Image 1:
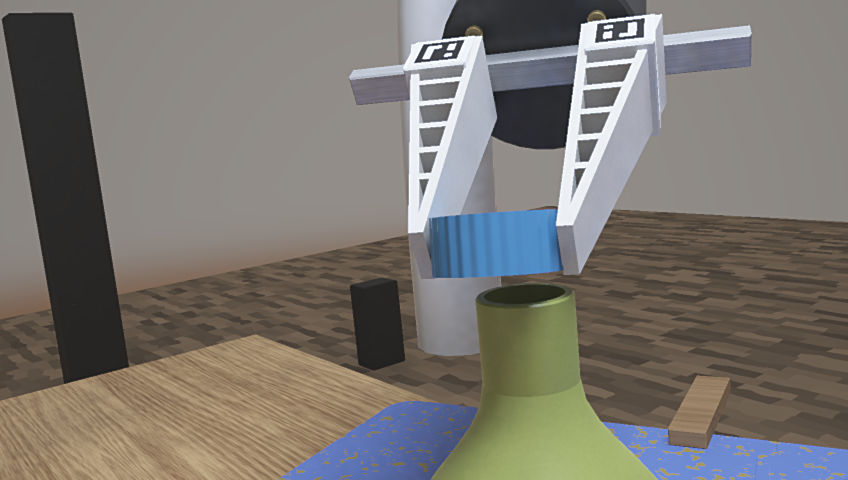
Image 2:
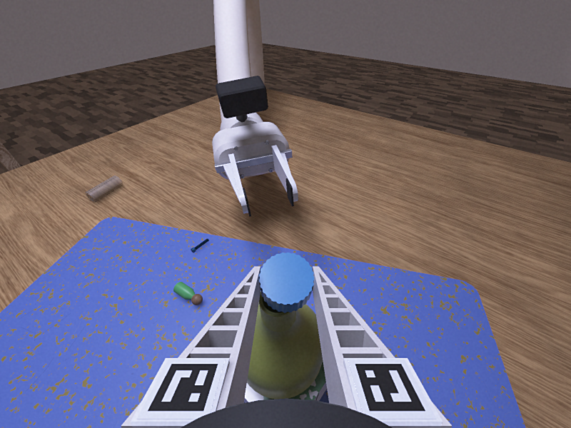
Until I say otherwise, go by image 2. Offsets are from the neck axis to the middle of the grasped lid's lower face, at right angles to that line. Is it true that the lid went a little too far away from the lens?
Yes
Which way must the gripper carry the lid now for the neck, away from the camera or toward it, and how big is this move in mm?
Toward the camera, 3.4 mm.
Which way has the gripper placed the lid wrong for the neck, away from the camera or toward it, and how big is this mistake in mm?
Away from the camera, 3.4 mm.
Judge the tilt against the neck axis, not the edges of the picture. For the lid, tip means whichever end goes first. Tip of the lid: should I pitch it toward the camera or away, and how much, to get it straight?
Toward, 10°
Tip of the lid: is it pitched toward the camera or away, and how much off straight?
Away, 10°
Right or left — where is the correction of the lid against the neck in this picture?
Left
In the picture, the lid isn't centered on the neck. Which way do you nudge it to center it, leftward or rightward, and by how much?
Leftward, 4.6 mm
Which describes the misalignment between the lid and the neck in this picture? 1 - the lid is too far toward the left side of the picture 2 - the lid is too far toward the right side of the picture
2
